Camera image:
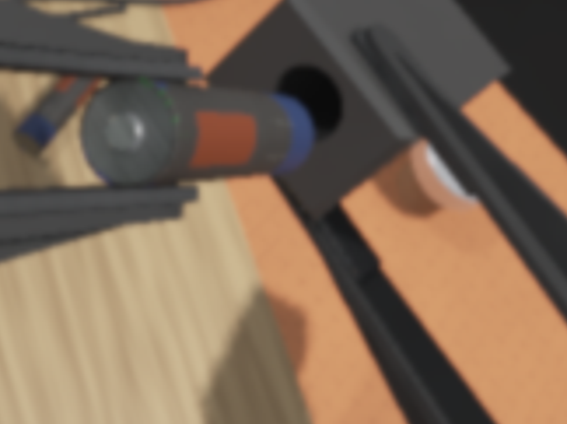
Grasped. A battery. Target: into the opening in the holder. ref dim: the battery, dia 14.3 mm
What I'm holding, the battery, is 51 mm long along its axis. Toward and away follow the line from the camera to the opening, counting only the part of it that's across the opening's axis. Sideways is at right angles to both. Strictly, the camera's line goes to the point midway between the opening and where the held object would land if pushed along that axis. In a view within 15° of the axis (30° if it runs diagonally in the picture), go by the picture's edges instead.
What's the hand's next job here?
Swing the battery's rear end 10° down in the image and 12° away from the camera, pivoting on its tip. Shift the battery 2.7 mm up in the image and 5.8 mm away from the camera. Then guide it straight in.
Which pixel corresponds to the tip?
(276, 135)
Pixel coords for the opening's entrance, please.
(307, 103)
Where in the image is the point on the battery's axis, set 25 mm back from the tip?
(214, 134)
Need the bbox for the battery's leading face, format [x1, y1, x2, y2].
[239, 95, 313, 175]
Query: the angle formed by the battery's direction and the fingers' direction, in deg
17
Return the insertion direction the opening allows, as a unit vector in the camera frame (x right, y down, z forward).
[0.40, -0.21, 0.89]
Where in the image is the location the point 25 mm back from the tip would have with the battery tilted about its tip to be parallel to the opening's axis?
(198, 174)
